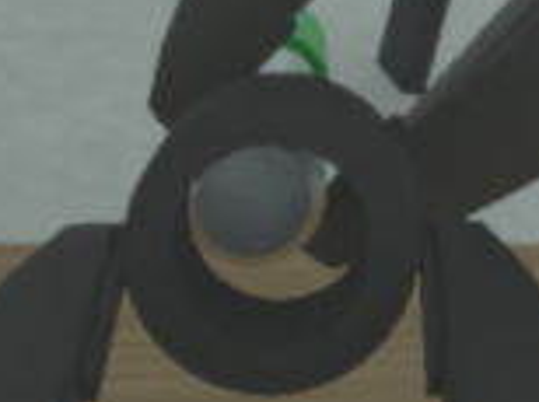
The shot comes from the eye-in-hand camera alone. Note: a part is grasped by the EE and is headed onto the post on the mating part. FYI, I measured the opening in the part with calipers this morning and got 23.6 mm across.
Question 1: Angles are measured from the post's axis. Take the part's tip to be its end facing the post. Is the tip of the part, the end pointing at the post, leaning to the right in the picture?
Yes
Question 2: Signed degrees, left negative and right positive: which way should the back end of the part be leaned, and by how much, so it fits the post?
+4°
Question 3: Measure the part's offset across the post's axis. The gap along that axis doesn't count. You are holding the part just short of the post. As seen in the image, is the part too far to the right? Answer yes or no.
Yes
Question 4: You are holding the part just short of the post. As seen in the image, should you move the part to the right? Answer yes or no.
No
